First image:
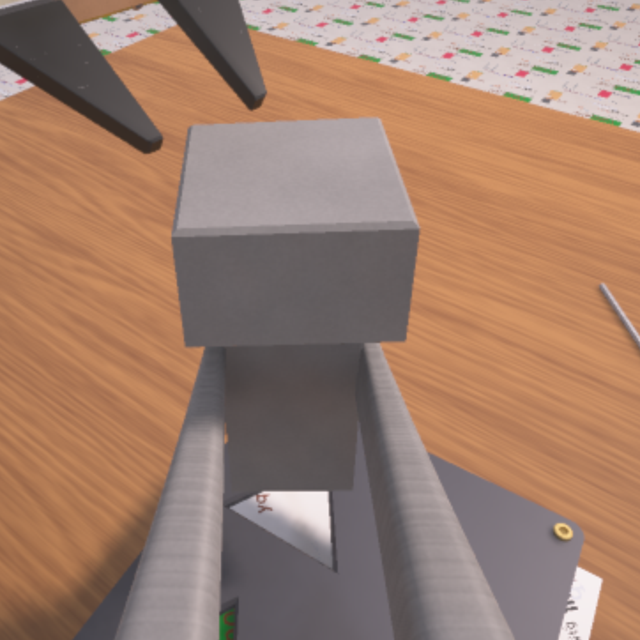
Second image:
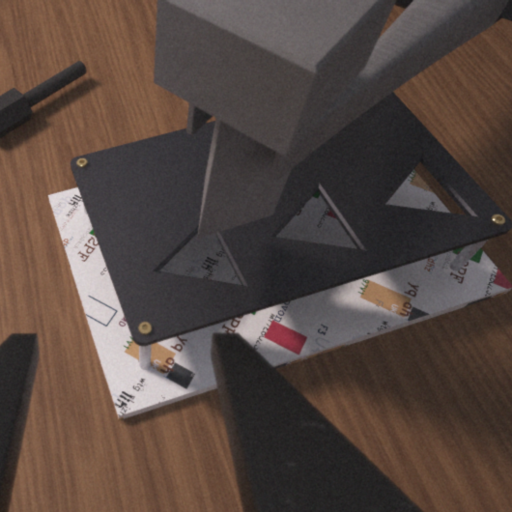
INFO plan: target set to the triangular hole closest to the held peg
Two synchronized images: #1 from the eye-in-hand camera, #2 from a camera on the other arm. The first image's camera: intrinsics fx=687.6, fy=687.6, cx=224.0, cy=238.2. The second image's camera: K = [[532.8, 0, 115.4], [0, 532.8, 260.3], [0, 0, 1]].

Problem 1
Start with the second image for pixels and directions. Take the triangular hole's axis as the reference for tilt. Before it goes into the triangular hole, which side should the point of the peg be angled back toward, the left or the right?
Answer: It should be angled back toward the right.
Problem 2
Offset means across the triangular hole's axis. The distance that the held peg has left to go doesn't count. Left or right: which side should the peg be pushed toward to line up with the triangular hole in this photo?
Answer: left
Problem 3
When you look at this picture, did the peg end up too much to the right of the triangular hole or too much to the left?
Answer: right
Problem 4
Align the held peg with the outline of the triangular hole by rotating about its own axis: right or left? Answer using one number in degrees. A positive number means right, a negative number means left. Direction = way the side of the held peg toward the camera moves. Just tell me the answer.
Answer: -32
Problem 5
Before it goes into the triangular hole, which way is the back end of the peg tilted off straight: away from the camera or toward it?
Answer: The back end is tilted 3° toward the camera.
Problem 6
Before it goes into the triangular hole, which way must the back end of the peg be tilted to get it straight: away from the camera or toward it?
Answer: The back end must be tilted 3° away from the camera.
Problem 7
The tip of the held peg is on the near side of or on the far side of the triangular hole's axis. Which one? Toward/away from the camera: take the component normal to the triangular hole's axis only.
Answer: Far side
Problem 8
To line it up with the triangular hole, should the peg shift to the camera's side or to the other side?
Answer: the camera's side
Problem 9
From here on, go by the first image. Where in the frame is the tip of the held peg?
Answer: (290, 462)
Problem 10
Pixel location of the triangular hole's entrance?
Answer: (294, 506)
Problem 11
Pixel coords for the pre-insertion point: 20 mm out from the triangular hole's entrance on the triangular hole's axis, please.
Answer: (298, 465)
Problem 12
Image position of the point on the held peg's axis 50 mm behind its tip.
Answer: (289, 319)
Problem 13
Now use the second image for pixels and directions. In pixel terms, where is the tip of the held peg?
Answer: (225, 208)
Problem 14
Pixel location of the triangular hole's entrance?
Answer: (203, 256)
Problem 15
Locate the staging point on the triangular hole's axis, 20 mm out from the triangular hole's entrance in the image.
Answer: (208, 227)
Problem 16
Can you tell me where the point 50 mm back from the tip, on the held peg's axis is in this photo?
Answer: (251, 108)
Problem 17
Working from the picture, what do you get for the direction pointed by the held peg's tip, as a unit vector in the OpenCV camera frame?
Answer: [0.03, 0.50, 0.87]
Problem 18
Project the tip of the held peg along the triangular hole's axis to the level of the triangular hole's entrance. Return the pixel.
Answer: (216, 251)
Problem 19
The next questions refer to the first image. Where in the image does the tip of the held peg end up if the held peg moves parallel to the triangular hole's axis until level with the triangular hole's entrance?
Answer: (285, 523)
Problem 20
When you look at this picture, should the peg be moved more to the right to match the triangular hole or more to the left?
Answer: right
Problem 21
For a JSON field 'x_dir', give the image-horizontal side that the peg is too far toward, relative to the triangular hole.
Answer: left
